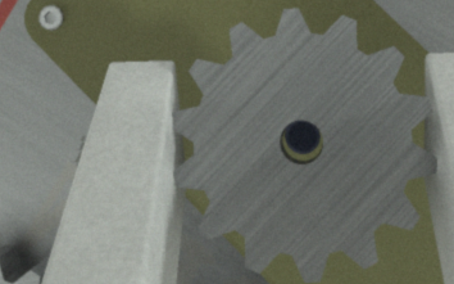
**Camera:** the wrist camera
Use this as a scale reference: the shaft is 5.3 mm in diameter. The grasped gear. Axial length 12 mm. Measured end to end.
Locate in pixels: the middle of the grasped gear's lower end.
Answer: [302, 139]
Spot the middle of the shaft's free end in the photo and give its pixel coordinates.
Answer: [302, 136]
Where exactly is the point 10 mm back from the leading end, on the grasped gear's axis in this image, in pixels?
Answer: [301, 141]
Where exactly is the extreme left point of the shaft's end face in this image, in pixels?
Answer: [288, 136]
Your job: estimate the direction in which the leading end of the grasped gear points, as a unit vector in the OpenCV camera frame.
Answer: [0.13, 0.18, 0.97]
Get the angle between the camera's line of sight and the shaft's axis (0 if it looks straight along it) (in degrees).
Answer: 5 deg
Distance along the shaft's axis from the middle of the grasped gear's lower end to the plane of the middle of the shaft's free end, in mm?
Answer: Hard to tell when looking along the axis: probably 0 to 17 mm. A look from the side would help.
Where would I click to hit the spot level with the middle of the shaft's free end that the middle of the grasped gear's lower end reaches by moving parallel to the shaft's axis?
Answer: [302, 137]
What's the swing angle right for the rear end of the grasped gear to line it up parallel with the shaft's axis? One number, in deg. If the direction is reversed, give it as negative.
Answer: 1
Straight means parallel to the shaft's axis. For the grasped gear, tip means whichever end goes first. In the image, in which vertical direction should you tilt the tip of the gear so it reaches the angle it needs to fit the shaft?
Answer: Up
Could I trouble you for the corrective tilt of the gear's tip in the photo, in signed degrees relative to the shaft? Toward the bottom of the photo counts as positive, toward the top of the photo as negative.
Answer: -3°
